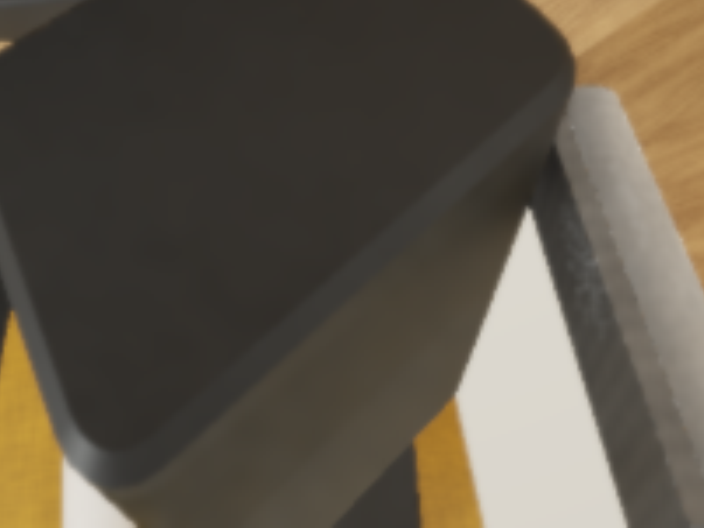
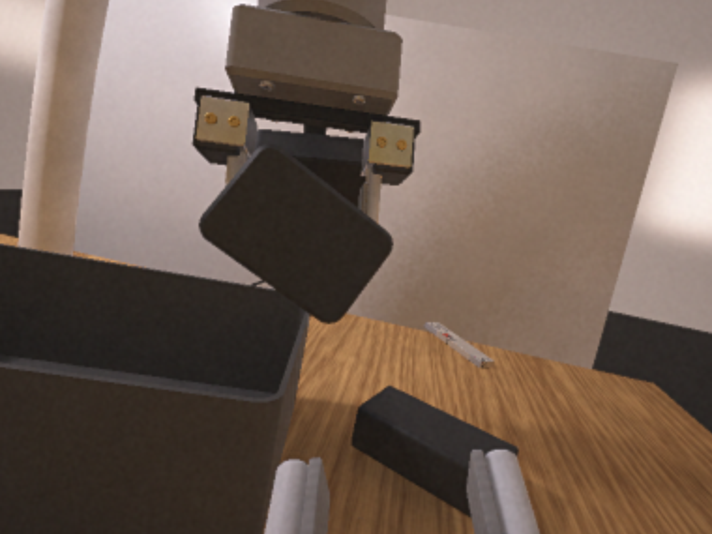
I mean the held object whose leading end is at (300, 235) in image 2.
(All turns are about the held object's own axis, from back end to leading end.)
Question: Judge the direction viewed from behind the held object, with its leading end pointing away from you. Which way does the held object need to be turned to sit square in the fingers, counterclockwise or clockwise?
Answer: Clockwise
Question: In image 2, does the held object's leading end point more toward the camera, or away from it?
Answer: Toward
